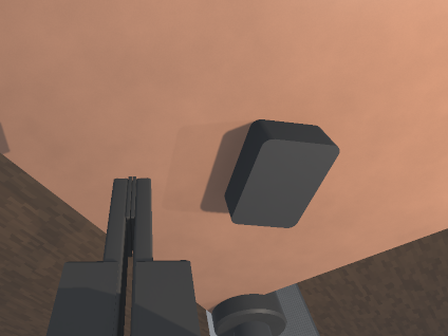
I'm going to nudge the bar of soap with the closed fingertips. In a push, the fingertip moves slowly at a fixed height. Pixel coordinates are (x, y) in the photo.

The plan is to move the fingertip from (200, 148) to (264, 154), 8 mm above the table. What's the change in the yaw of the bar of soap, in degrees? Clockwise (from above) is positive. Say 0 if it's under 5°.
12
